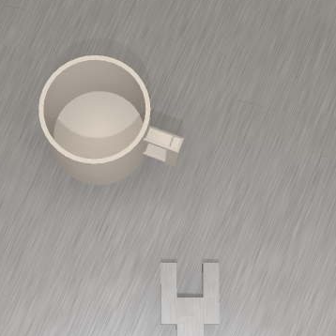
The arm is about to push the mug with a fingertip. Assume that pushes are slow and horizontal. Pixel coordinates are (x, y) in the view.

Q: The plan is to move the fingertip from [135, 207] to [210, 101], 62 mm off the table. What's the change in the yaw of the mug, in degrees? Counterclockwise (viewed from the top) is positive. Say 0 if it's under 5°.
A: 26
